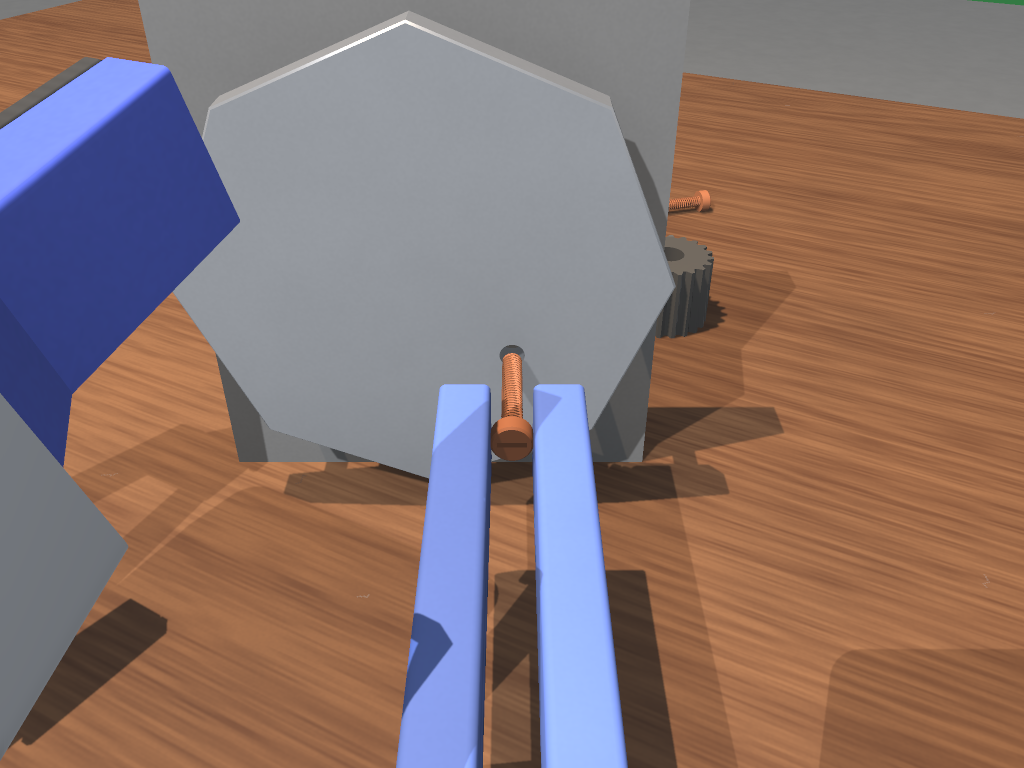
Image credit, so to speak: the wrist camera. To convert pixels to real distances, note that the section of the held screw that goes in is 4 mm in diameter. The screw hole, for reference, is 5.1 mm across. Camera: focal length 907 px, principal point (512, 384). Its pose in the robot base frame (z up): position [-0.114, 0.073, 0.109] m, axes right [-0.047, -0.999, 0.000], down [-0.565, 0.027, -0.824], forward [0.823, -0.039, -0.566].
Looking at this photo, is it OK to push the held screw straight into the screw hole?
Yes. It's lined up and straight, so push it straight in.
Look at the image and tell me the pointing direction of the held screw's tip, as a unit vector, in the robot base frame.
[1.00, -0.05, 0.00]
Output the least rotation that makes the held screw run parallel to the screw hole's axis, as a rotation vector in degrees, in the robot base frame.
[0, 0, 0]
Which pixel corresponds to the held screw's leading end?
(512, 360)
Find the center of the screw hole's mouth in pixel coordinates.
(512, 355)
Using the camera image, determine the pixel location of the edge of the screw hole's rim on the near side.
(512, 344)
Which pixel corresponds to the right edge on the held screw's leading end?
(521, 360)
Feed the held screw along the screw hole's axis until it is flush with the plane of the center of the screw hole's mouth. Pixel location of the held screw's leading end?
(512, 355)
